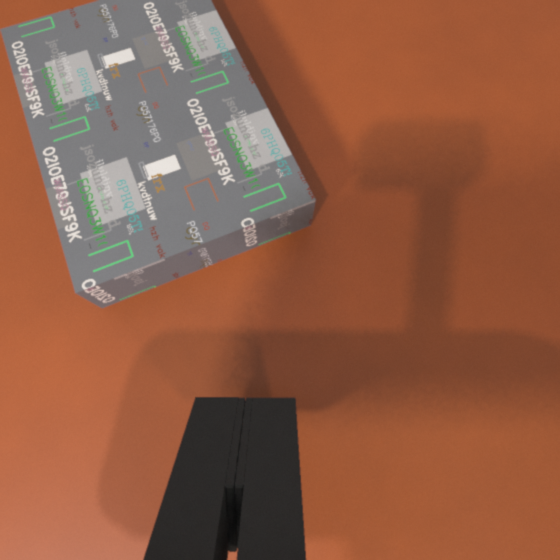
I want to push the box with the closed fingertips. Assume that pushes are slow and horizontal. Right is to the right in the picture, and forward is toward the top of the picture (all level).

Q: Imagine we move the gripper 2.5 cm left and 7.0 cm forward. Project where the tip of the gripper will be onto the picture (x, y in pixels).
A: [182, 223]

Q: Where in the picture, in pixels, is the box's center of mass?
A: [153, 125]

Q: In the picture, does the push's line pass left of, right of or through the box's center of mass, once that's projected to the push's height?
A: Through it

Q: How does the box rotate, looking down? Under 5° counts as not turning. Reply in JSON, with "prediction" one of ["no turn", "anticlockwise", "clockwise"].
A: {"prediction": "no turn"}

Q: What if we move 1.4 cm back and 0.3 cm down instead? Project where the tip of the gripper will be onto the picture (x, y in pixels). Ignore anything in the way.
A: [246, 472]
